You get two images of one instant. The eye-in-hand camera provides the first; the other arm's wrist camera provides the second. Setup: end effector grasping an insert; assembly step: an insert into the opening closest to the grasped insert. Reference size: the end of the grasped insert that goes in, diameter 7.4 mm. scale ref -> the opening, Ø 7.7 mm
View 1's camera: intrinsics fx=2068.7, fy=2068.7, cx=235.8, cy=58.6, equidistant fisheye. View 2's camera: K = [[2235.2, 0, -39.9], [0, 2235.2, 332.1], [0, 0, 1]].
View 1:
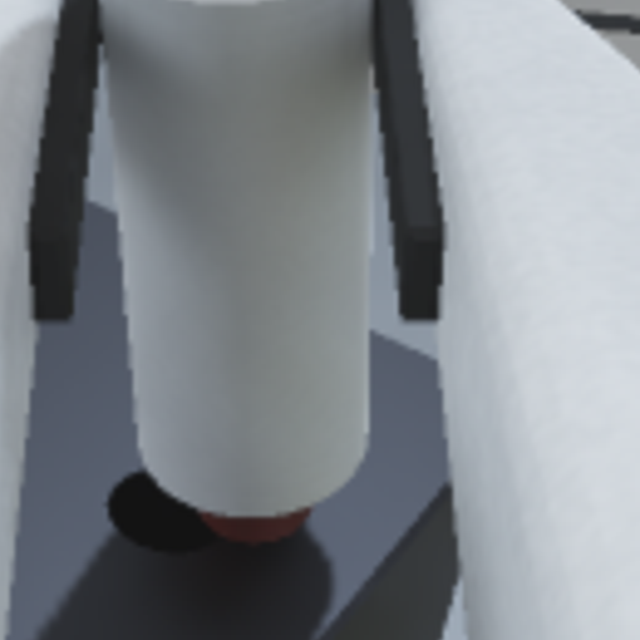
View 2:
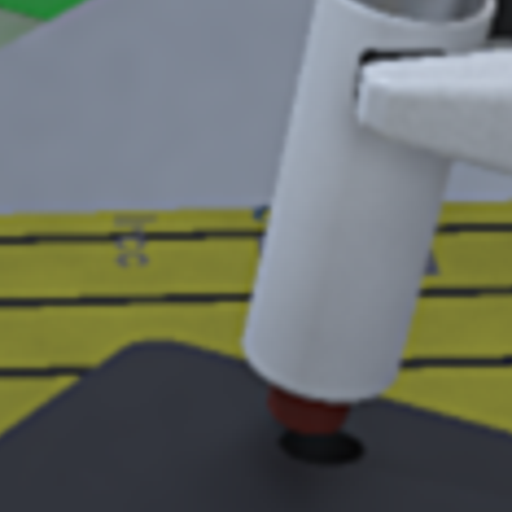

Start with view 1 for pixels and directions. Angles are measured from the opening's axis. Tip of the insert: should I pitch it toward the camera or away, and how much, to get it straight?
Toward, 5°
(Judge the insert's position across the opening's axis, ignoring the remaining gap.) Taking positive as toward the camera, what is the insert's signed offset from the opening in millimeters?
-1.3 mm
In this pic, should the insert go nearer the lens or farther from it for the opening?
Nearer
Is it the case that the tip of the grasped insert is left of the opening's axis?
no
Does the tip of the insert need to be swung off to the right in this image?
No.
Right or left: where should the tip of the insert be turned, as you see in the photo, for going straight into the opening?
left
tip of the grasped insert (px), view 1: (255, 500)
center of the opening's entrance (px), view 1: (168, 509)
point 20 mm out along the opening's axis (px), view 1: (206, 252)
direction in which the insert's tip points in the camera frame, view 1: [0.03, 0.82, 0.58]
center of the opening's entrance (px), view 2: (321, 445)
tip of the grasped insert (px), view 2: (306, 411)
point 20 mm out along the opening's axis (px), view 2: (345, 235)
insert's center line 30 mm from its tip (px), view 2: (377, 118)
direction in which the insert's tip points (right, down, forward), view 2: [-0.11, 0.83, 0.54]
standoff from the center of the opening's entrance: 0.8 mm
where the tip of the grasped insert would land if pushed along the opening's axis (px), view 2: (306, 418)
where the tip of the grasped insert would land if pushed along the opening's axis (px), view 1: (254, 509)
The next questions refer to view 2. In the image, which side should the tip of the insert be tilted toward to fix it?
Right
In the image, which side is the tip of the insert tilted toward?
Left
